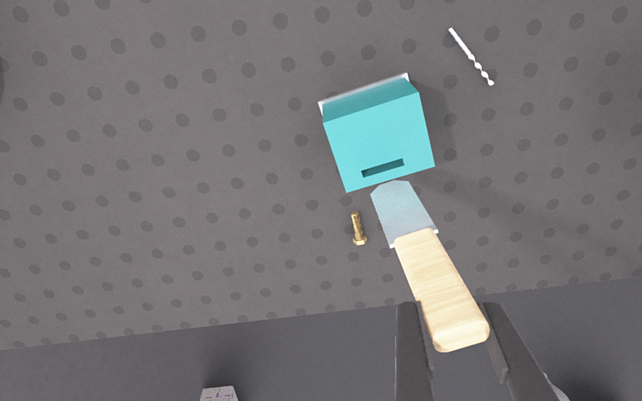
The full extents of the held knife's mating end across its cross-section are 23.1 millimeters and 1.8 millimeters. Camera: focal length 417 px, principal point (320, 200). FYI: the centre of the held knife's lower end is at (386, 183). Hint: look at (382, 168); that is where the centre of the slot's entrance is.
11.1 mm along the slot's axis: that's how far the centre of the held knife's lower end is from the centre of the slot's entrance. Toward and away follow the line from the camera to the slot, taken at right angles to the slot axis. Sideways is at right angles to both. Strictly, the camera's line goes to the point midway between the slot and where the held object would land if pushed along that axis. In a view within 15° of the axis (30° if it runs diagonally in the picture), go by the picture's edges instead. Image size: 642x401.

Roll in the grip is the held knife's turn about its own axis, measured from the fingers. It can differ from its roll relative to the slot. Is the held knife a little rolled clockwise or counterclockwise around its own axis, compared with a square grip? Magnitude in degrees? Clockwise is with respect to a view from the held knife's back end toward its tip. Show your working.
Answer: Across its tip, its midline runs from (379, 186) to (394, 180)
Square in the fingers, that would run from (378, 183) to (394, 182)
So it's rolled about 17° counterclockwise
=> counterclockwise, 17°
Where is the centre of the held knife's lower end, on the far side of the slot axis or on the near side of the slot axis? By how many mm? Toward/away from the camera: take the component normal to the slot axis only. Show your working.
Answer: Tip at (386, 183), slot at (382, 168)
Gap along the axis ≈ 11.1 mm
Pushed straight in, it lands at (384, 175)
Its miss has a component of 7.7 px to the far side
Scale that way ≈ 1.47 px/mm
Offset = 7.7 / 1.47 = 5.2 mm
=> far side, 5.2 mm
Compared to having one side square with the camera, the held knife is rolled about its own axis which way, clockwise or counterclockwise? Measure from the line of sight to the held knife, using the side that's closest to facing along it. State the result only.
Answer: clockwise
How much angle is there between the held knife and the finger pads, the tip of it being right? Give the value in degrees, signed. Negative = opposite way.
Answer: -7
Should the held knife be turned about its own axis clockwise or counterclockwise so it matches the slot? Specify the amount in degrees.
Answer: clockwise, 1°
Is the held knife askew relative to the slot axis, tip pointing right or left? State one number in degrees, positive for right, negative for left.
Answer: -3
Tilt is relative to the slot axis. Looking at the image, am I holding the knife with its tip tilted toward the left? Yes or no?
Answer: Yes
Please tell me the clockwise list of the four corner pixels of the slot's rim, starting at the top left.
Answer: (360, 170), (402, 158), (404, 165), (363, 177)
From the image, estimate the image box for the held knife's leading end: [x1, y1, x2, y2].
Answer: [379, 180, 394, 186]
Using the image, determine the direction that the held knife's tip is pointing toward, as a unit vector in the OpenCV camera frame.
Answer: [-0.06, -0.45, 0.89]
